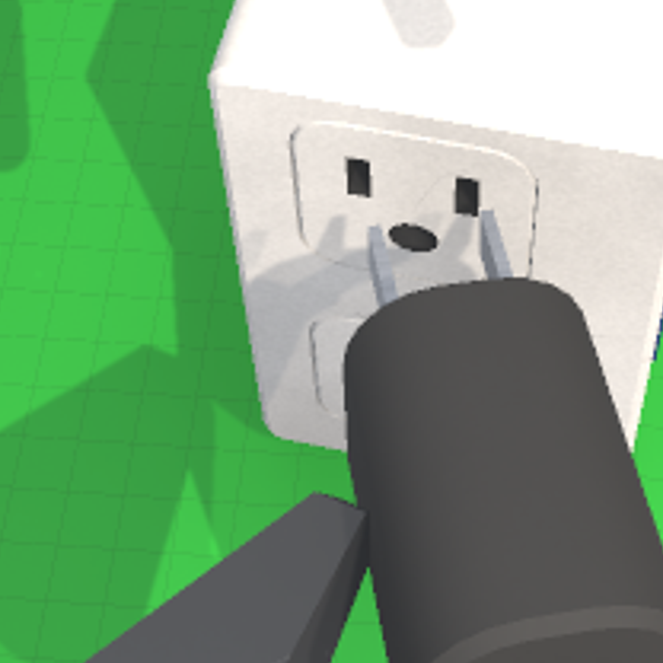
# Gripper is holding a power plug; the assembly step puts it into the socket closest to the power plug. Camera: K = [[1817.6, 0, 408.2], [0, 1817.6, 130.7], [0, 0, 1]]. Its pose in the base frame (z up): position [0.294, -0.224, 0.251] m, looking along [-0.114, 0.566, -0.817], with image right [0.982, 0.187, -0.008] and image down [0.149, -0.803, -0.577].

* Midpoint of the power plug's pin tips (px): [430, 267]
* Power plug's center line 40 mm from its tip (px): [506, 556]
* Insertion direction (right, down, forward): [0.21, -0.80, 0.56]
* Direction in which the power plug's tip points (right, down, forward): [-0.18, -0.66, 0.73]
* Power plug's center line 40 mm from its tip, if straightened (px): [348, 596]
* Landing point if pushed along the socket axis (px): [442, 216]
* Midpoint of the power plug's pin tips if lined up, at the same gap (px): [399, 261]

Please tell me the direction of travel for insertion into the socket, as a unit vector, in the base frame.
[0.03, 1.00, 0.00]

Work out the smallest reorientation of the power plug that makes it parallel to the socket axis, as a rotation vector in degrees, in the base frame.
[13, 0, -23]

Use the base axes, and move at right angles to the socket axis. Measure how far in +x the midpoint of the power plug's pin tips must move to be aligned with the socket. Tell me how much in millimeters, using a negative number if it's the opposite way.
-3.5

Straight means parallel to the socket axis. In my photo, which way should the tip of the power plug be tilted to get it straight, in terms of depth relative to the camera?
Toward the camera

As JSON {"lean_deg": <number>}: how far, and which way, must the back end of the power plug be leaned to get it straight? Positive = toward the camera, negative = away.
{"lean_deg": -17}

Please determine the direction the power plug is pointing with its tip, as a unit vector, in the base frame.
[-0.36, 0.91, -0.22]

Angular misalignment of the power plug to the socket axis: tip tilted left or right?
Left

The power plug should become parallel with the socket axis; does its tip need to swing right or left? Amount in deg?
Right, 21 degrees
